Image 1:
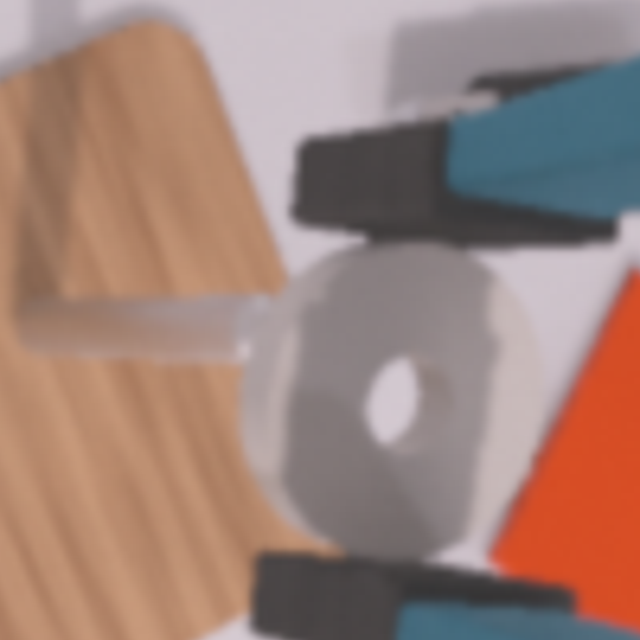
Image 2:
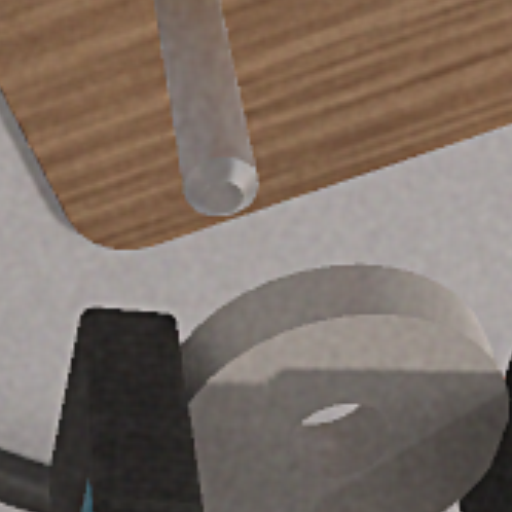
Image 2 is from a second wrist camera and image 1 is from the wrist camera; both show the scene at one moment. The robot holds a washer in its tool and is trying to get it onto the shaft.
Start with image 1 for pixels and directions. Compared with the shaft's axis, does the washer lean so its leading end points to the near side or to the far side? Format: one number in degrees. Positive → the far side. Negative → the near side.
2
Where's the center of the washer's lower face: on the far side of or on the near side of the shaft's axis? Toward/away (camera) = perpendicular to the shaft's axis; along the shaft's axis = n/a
near side
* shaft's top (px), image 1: (271, 329)
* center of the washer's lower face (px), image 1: (376, 396)
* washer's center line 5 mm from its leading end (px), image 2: (338, 435)
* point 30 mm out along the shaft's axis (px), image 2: (270, 451)
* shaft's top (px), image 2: (223, 197)
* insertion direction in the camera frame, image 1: [-0.47, -0.11, 0.88]
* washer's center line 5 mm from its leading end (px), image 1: (407, 404)
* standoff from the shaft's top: 21 mm
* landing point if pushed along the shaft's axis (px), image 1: (251, 388)
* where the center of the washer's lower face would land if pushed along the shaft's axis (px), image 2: (283, 216)
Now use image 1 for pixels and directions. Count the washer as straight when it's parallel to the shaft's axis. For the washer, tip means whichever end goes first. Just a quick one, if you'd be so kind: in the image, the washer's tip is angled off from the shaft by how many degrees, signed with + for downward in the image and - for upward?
-5°
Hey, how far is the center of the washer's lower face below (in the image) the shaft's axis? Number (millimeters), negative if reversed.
6
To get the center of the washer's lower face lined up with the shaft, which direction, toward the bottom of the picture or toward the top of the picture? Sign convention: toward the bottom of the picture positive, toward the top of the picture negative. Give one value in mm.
-6
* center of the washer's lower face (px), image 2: (322, 387)
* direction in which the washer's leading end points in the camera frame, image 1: [-0.43, -0.20, 0.88]
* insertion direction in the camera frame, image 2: [-0.03, -0.54, 0.84]
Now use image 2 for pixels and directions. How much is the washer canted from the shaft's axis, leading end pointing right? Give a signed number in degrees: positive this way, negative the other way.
-4
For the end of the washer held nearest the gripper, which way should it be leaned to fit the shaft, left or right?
left
